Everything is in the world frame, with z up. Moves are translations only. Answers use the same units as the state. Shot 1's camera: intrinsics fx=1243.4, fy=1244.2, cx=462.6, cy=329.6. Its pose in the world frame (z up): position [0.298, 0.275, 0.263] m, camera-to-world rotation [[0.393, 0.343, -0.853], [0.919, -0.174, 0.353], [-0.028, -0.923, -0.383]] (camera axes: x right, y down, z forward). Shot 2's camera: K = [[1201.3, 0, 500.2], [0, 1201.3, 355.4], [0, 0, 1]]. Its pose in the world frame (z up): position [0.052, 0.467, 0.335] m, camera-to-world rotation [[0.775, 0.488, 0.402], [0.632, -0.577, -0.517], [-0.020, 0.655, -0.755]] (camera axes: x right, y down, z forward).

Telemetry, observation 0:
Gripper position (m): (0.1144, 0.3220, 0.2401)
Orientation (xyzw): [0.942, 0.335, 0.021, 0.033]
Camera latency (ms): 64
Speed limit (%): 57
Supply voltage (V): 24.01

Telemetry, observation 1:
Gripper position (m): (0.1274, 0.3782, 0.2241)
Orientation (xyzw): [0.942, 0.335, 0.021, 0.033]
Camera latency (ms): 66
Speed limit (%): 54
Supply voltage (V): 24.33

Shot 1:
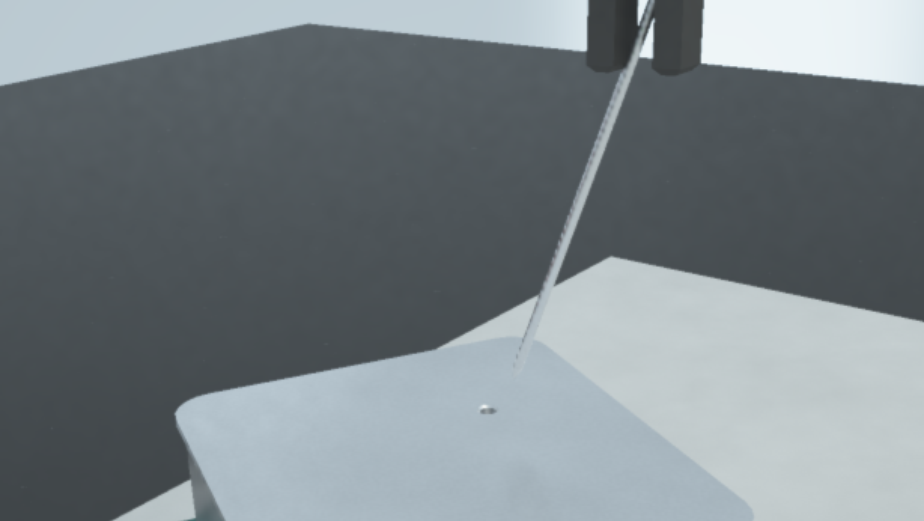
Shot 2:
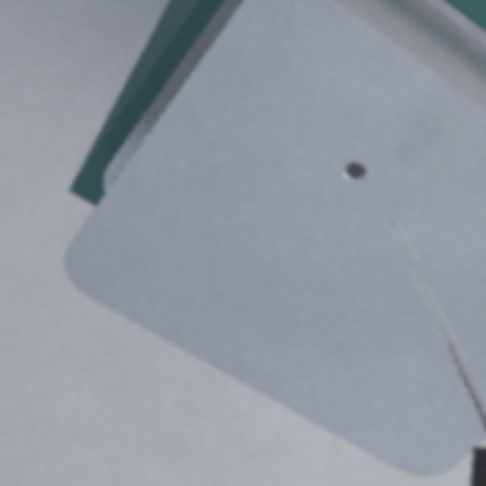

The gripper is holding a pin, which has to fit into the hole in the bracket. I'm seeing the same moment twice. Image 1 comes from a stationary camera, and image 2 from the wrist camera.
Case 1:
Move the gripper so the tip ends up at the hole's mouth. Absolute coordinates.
(0.1201, 0.3762, 0.2152)

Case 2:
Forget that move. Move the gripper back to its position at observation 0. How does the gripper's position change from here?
(-0.0130, -0.0562, 0.0160)

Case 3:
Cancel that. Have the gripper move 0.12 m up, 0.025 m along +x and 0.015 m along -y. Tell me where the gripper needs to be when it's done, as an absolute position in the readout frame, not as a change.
(0.1524, 0.3632, 0.3441)
